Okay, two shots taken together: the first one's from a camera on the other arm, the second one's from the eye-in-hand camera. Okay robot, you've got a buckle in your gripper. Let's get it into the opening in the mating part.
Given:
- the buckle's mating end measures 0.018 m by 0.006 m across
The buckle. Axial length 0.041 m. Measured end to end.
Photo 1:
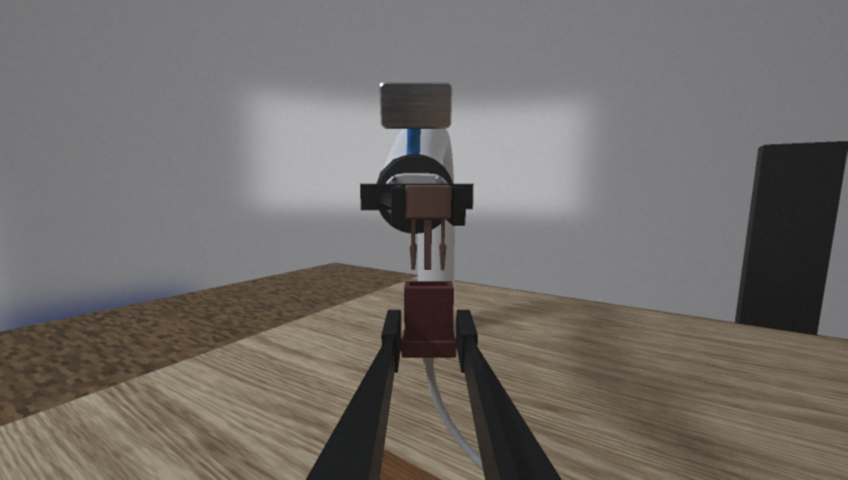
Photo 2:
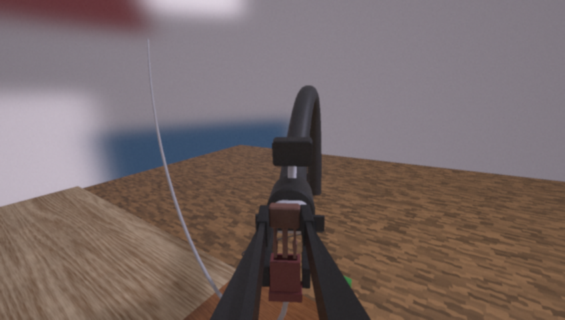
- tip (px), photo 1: (427,268)
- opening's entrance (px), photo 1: (428,284)
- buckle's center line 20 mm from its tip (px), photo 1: (428,228)
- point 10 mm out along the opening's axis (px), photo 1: (428,263)
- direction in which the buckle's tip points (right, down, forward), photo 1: [0.00, 0.99, 0.14]
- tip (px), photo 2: (285,255)
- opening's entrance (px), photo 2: (285,257)
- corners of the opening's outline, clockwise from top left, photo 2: (273,254), (297,255), (297,260), (272,260)
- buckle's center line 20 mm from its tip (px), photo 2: (284,231)
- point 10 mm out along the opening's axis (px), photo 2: (285,246)
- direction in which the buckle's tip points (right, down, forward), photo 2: [0.02, 0.97, 0.25]
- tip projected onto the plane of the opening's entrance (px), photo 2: (285,262)
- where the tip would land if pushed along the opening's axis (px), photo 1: (427,280)
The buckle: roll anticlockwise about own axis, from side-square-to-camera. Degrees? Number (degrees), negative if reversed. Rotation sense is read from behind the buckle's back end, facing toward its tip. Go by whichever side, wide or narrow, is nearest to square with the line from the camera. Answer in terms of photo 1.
-1.2
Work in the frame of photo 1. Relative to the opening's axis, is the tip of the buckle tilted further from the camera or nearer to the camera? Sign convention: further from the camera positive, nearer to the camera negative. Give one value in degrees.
-2.1
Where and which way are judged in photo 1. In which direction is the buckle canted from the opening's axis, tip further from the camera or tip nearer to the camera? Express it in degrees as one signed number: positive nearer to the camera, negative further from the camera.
2.1
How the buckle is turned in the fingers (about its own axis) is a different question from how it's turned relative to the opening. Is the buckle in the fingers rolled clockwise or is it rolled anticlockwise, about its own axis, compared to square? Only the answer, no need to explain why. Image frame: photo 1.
clockwise
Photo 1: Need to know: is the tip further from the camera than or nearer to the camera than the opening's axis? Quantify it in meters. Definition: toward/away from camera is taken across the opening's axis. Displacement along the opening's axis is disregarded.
0.0058 m further
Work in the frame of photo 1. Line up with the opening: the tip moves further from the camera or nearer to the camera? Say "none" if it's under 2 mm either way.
nearer
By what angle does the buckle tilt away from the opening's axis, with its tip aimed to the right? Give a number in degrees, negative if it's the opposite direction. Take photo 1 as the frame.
-0.1
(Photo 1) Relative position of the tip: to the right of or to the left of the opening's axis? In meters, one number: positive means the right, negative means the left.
-0.0004
